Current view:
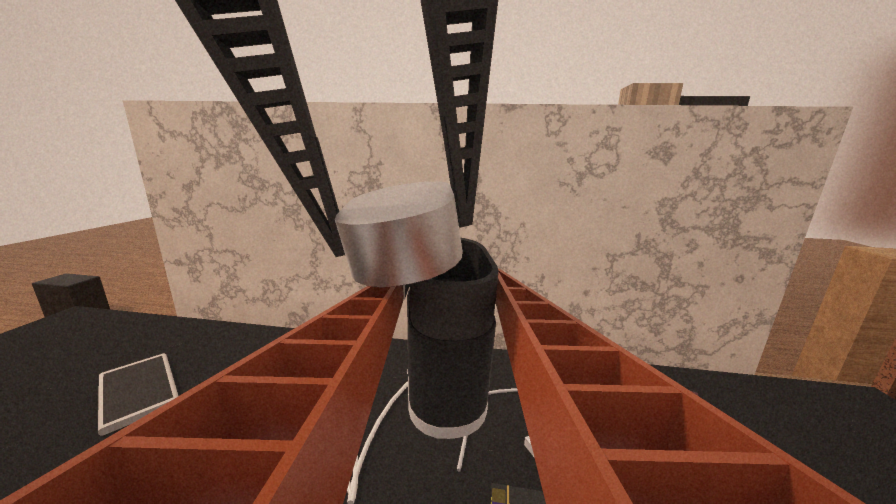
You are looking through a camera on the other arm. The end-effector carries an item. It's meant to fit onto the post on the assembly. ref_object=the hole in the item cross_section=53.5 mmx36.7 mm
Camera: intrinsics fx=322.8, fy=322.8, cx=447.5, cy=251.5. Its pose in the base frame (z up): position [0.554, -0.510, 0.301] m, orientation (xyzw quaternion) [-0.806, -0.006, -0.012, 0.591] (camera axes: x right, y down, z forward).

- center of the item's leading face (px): (408, 251)
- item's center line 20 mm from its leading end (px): (398, 203)
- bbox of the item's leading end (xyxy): [352, 226, 462, 287]
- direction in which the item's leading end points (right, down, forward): [0.15, 0.91, 0.38]
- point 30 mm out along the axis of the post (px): (453, 187)
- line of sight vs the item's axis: 69°
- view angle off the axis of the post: 67°
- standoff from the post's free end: 5 mm
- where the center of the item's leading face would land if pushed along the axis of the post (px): (409, 263)

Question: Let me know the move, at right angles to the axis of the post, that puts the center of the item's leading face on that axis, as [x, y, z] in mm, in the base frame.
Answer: [17.2, 8.2, 0.5]

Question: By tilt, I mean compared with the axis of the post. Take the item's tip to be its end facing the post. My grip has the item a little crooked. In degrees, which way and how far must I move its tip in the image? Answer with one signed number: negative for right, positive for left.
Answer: 11°

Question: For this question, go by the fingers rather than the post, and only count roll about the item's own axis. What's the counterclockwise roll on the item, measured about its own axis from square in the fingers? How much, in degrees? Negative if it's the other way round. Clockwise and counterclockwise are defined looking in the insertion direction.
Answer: -12

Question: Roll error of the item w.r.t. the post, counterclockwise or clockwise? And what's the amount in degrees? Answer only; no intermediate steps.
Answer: clockwise, 4°

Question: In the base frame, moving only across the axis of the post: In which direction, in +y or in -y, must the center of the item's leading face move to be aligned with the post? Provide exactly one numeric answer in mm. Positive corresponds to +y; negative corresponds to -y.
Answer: 8

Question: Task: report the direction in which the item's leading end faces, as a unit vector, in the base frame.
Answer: [0.18, 0.09, -0.98]

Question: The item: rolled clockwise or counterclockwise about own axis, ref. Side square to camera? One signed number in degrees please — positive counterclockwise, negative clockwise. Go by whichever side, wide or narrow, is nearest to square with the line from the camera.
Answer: -7

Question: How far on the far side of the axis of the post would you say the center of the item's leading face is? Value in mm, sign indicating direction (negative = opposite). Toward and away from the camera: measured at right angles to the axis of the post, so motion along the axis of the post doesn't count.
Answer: -7

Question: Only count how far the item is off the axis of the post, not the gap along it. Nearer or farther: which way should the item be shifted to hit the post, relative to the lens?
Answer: Farther

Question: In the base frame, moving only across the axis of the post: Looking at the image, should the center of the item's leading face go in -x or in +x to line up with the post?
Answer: +x
